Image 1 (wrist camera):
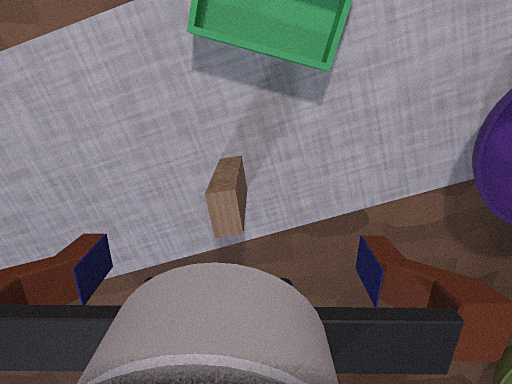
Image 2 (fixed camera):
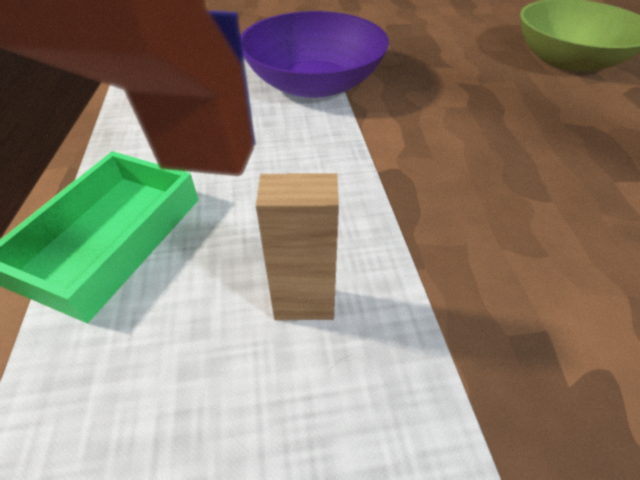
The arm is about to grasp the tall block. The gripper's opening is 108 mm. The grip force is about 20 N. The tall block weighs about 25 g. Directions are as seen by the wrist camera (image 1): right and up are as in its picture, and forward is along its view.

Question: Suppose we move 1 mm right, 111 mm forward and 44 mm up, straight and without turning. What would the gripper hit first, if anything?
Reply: The tall block

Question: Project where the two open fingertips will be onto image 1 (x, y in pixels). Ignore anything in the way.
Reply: (176, 169) and (312, 170)

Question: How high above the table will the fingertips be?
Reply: 9 mm

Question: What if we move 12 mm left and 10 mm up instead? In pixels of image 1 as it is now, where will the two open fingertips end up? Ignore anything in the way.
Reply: (83, 227) and (330, 228)

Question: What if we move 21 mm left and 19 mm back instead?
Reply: (30, 260) and (318, 262)

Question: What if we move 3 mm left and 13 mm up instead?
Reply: (103, 221) and (351, 222)

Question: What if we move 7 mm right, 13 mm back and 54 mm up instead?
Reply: (112, 119) and (385, 120)

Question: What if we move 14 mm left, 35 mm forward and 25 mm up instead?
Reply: (114, 193) and (310, 194)

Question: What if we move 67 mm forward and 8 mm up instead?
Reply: (158, 218) and (323, 219)
